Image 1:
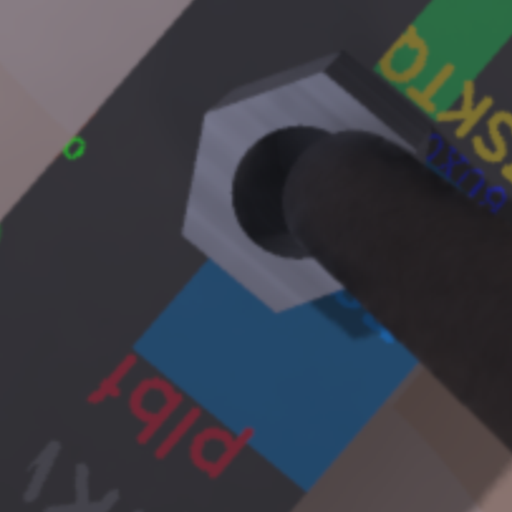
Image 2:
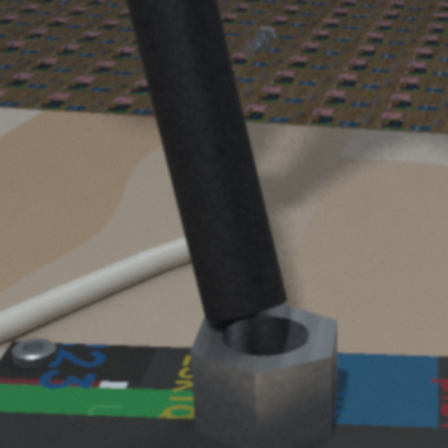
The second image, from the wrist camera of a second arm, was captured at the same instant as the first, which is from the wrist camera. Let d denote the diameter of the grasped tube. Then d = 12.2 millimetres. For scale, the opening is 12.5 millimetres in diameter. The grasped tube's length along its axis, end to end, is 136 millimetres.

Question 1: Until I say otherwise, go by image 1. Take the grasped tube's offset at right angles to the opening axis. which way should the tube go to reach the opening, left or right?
left
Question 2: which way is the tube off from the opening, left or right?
right
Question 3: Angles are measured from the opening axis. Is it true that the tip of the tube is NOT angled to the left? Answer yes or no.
no
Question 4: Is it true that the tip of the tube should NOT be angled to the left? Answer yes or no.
yes
